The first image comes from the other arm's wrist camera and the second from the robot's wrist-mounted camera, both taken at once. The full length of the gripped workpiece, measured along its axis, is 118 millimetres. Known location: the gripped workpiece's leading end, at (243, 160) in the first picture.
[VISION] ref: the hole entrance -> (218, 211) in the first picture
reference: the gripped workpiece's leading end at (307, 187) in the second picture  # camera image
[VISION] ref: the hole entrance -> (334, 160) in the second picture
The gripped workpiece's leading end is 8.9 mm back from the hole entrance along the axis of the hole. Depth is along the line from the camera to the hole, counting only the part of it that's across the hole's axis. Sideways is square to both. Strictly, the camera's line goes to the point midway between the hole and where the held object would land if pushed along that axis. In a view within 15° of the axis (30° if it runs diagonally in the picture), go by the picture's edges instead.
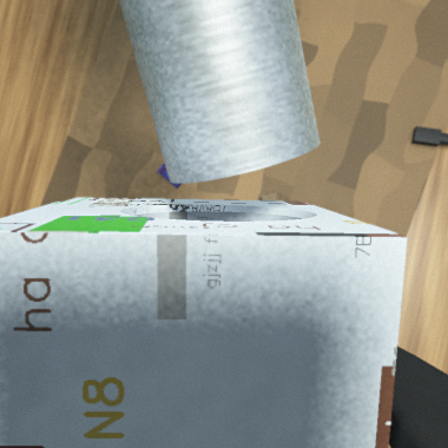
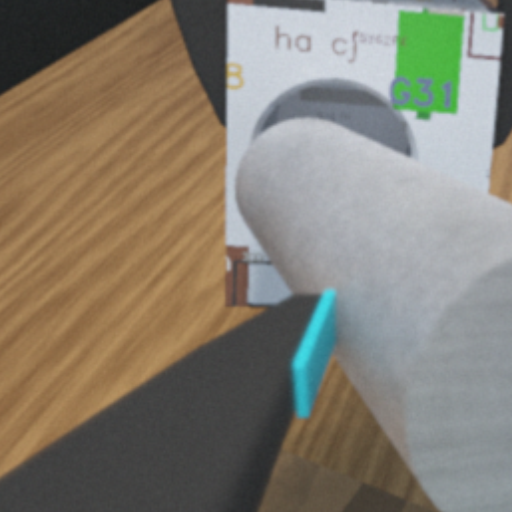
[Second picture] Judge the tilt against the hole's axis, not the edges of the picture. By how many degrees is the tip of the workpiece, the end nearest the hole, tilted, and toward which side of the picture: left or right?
13° to the left

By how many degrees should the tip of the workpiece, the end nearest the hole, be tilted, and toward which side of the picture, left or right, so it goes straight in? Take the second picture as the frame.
13° to the right

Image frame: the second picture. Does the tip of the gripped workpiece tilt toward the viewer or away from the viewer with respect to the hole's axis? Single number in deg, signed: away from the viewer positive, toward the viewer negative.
11

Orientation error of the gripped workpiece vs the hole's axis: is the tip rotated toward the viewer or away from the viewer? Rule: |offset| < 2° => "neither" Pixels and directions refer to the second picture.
away

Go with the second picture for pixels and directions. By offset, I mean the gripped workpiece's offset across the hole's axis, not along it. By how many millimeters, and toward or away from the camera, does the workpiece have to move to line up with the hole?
5 mm toward the camera.

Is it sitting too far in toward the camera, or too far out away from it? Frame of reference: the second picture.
Too far out away from it

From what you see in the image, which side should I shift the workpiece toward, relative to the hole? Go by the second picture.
The right

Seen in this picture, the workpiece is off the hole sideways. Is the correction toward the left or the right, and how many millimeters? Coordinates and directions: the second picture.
Toward the right, 3 mm
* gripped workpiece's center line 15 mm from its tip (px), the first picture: (223, 74)
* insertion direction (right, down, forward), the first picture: [-0.02, 0.98, 0.21]
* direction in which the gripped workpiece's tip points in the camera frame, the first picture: [0.24, 0.91, 0.33]
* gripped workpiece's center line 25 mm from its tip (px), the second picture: (334, 209)
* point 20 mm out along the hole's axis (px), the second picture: (326, 186)
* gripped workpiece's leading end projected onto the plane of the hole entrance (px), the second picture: (311, 176)
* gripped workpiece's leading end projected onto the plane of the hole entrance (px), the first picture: (242, 210)
